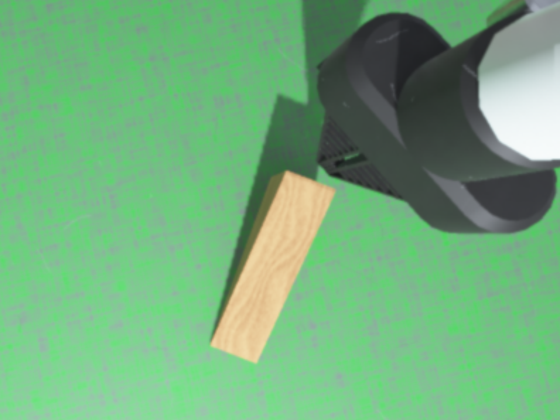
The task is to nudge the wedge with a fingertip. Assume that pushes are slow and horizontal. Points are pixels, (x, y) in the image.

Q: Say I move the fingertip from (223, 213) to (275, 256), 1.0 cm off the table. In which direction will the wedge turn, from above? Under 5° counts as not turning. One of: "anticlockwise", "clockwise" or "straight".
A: anticlockwise
